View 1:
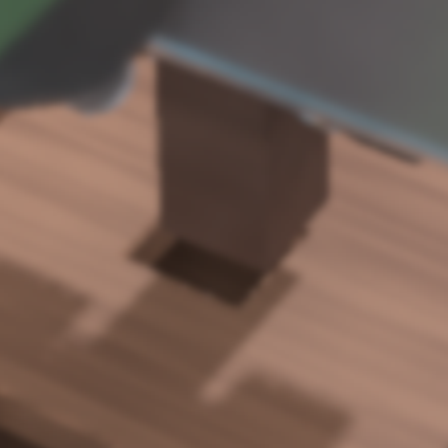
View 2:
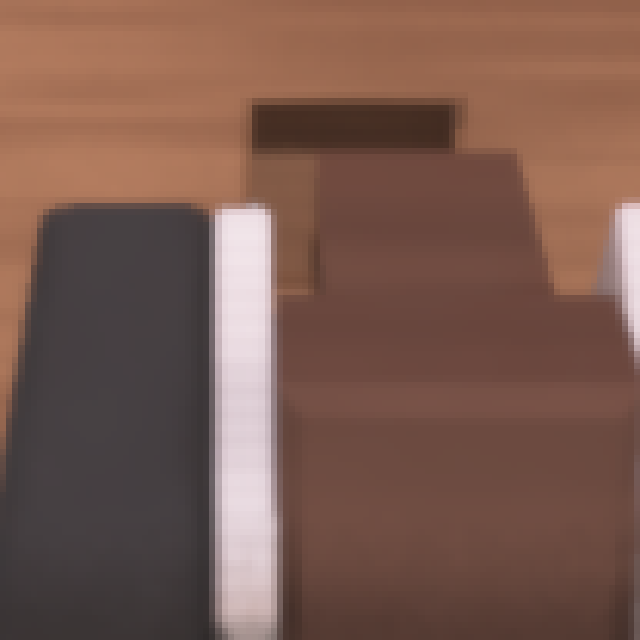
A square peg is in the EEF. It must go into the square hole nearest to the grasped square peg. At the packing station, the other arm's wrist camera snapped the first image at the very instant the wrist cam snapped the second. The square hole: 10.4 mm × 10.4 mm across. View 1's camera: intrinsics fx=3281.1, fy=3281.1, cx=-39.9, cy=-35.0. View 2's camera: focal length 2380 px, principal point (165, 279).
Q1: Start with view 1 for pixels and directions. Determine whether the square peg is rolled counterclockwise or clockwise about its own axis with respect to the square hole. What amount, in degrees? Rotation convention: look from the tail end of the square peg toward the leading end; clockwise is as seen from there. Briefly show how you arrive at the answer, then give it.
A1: Across its leading end, its midline runs from (191, 194) to (298, 236)
Matched to the square hole, that would run from (192, 193) to (297, 236)
So it's rolled about 1° counterclockwise
Answer: counterclockwise, 1°
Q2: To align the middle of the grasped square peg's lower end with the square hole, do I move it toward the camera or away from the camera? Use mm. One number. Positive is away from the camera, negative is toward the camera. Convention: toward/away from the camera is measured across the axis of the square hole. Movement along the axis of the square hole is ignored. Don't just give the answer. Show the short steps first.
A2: View 1: leading end at (244, 214), square hole at (216, 242)
View 2: leading end at (414, 243), square hole at (352, 201)
Let g be the gap along the axis, d the offset away from view 1's camera, and s the offset to the right in view 1
s ≈ 2.2 mm
In view 1 it looks 2.3 mm out along the axis: 0.74 g + 0.67 d = 2.3
In view 2 it looks 2.5 mm out along the axis: 0.32 g - 0.89 d - 0.33 s = 2.5
Solving: g = 4.8 mm, d = -1.9 mm
Answer: +1.9
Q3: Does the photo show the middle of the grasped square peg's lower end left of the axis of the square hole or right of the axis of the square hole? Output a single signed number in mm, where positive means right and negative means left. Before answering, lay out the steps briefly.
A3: Leading end at (244, 214), square hole at (216, 242)
Gap along the axis ≈ 4.8 mm
Pushed straight in, it lands at (243, 260)
Its miss has a component of 27.3 px right
Scale that way ≈ 12.6 px/mm
Offset = 27.3 / 12.6 = 2.2 mm
Answer: +2.2
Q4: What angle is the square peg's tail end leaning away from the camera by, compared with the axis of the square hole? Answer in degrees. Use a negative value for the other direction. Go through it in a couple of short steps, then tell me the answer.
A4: If it were straight, the square peg would be seen about 49° from end-on
It's seen about 48° from end-on
Its tail end leans 49 - 48 = 1° toward the camera, so its leading end points away from the camera
Answer: -1
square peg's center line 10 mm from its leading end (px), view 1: (243, 118)
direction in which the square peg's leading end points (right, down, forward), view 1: [0.06, 0.79, 0.61]
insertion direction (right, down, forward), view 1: [0.03, 0.80, 0.60]
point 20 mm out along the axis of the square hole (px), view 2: (376, 347)
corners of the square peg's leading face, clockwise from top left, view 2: (317, 151), (516, 151), (509, 333), (316, 333)
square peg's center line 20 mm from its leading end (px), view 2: (438, 418)
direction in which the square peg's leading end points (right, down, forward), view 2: [0.05, -0.38, 0.92]
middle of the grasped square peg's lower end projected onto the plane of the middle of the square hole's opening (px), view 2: (407, 212)
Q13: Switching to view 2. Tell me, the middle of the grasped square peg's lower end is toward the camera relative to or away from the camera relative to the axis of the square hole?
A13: away
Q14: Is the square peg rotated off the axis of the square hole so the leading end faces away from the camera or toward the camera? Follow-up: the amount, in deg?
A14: toward, 2°
